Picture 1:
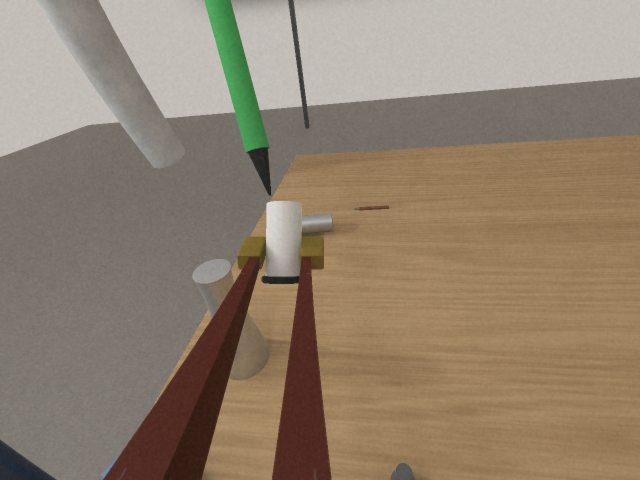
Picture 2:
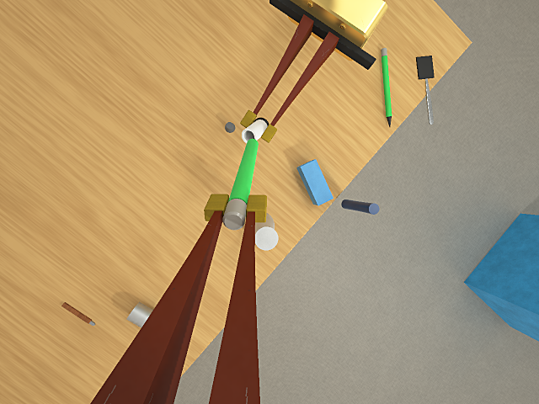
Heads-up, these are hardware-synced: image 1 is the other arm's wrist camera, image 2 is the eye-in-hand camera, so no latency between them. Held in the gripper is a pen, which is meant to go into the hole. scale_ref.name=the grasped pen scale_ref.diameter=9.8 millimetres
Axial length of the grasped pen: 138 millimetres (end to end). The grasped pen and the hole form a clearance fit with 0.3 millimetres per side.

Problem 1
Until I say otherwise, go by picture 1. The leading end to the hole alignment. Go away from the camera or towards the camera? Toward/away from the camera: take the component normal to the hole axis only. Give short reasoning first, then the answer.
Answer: Picture 1: leading end at (270, 195), hole at (284, 204)
Picture 2: leading end at (254, 138), hole at (248, 136)
Let g be the gap along the axis, d the offset away from picture 1's camera, and s the offset to the right in picture 1
s ≈ -6.0 mm
In picture 1 it looks 3.5 mm out along the axis: 0.98 g - 0.18 d = 3.5
In picture 2 it looks -2.6 mm out along the axis: 0.51 g + 0.75 d + 0.42 s = -2.6
Solving: g = 3.2 mm, d = -2.3 mm
Final answer: away

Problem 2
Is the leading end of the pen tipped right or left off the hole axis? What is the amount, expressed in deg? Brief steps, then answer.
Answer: Leading end at (270, 195)
50 mm back along its center line: (236, 72)
If it were straight, that would be at (272, 81)
The difference has a component of 33.5 px left
At about 2.47 px/mm, that's 33.5 / 2.47 = 13.6 mm
Its tail end leans asin(13.6 / 50) = 16° that way, so its leading end points right
Final answer: right, 16°

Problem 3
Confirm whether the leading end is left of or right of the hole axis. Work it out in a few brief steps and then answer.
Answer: Leading end at (270, 195), hole at (284, 204)
Gap along the axis ≈ 3.1 mm
Pushed straight in, it lands at (270, 202)
Its miss has a component of 14.4 px left
Scale that way ≈ 2.4 px/mm
Offset = 14.4 / 2.4 = 6.0 mm
Final answer: left

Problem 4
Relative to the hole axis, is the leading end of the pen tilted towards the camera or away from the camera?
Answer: away

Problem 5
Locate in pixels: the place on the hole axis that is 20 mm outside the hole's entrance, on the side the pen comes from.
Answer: (284, 158)

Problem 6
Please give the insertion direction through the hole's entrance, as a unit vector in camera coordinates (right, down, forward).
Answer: [0.00, 1.00, -0.10]

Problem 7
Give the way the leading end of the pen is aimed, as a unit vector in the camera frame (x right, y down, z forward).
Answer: [0.24, 0.96, 0.13]

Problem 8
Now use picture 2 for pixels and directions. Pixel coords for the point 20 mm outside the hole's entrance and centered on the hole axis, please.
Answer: (239, 143)

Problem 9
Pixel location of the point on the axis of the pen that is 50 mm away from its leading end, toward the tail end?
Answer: (249, 156)

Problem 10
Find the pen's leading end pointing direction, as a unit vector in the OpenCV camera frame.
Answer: [0.01, -0.46, 0.89]

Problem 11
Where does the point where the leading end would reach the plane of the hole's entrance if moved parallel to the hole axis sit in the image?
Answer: (255, 137)
